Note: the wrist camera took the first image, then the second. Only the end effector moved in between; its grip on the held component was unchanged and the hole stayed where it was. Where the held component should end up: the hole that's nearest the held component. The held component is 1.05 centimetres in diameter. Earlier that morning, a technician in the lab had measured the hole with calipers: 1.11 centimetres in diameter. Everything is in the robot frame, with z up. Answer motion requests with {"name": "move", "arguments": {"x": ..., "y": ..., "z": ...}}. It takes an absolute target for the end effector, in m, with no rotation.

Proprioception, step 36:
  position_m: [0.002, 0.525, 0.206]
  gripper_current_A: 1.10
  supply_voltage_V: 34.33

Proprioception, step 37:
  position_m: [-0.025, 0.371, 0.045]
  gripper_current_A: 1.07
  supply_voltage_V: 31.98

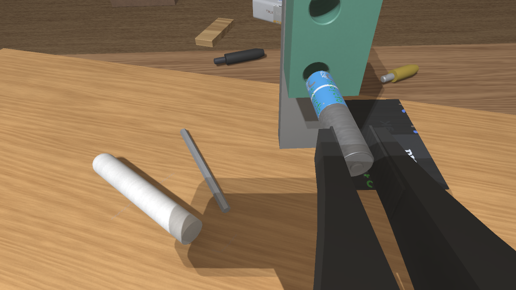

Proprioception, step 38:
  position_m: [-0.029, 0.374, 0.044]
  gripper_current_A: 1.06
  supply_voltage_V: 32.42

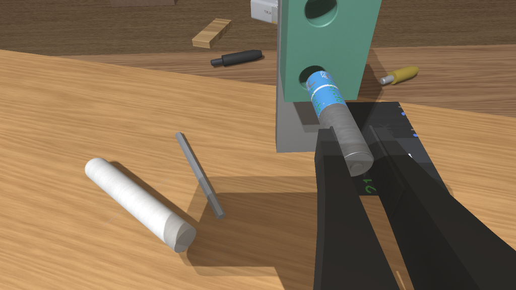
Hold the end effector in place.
{"name": "move", "arguments": {"x": -0.029, "y": 0.374, "z": 0.044}}
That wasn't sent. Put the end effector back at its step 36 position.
{"name": "move", "arguments": {"x": 0.002, "y": 0.525, "z": 0.206}}
